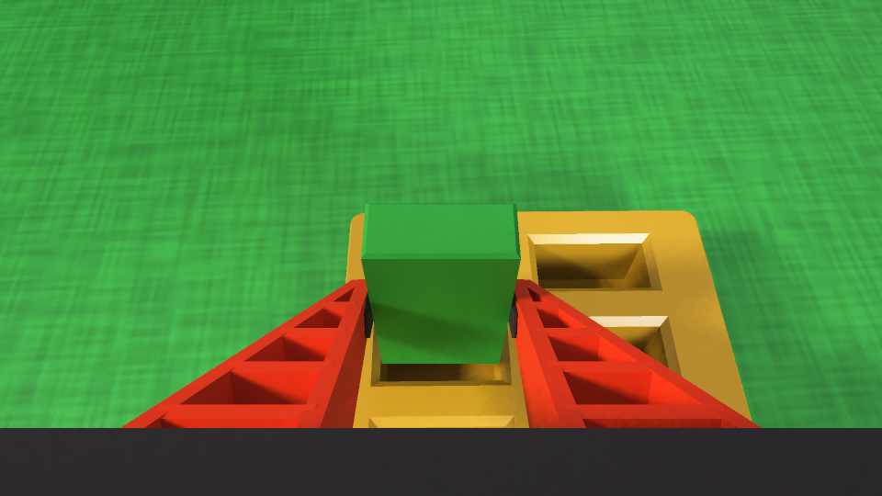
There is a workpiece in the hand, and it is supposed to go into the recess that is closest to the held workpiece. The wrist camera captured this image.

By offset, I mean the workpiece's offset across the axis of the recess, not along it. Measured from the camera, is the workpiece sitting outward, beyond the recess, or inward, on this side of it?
Outward
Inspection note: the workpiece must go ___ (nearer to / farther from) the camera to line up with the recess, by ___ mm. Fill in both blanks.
Nearer to, 1.0 mm
